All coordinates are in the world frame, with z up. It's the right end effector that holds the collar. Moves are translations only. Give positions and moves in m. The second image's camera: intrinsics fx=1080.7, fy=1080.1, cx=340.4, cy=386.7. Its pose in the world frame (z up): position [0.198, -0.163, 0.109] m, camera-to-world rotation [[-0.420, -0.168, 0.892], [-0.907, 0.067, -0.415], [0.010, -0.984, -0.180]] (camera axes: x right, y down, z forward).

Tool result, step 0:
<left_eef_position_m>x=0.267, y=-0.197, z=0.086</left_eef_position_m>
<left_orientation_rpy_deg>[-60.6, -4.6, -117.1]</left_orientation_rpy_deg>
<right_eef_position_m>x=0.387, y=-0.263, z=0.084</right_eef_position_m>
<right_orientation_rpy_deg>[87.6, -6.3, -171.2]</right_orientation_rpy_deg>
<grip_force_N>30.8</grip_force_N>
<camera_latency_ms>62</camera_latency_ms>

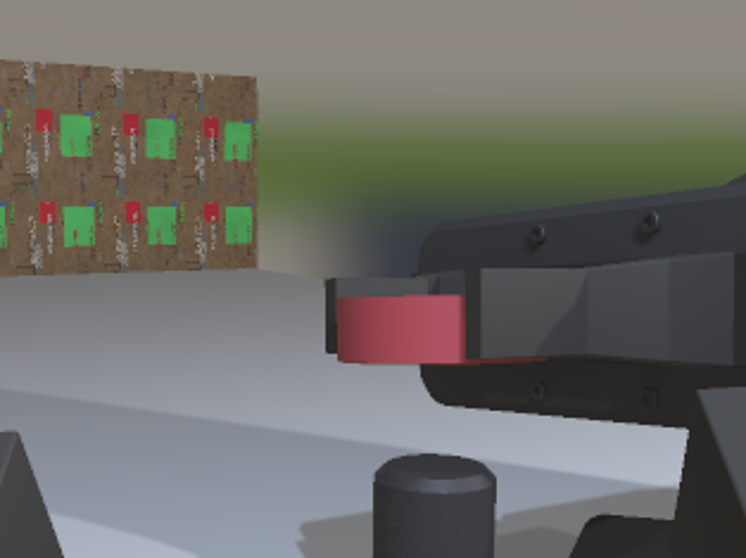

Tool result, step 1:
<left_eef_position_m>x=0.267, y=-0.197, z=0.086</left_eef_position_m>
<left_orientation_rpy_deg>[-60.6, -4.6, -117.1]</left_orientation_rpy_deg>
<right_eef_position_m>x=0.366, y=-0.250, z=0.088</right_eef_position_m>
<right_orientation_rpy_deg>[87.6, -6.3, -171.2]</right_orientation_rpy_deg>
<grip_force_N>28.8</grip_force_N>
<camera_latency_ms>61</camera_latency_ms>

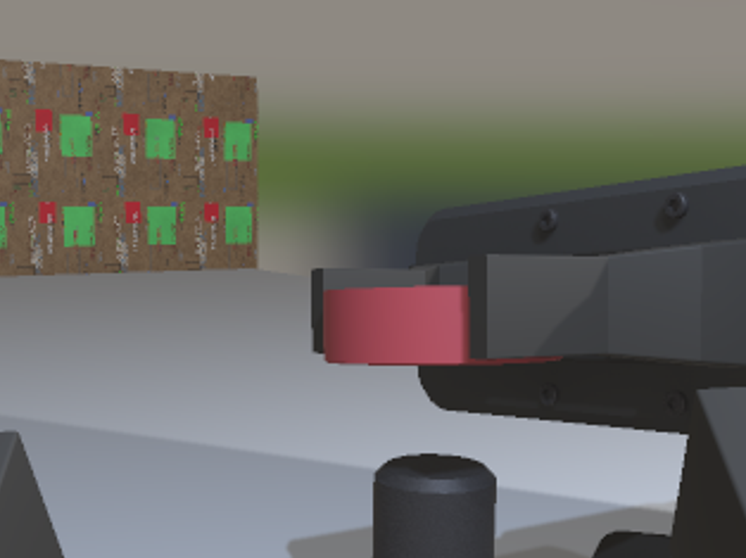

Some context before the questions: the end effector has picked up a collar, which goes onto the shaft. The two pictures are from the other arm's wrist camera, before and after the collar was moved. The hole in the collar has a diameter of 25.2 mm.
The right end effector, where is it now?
x=0.366, y=-0.250, z=0.088

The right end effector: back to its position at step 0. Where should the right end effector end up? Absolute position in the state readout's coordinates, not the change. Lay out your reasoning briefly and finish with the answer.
Now at x=0.366, y=-0.250, z=0.088
Move by x=0.021, y=-0.013, z=-0.004
x: 0.366 + 0.021 = 0.387
y: -0.250 - 0.013 = -0.263
z: 0.088 - 0.004 = 0.084
Answer: x=0.387, y=-0.263, z=0.084
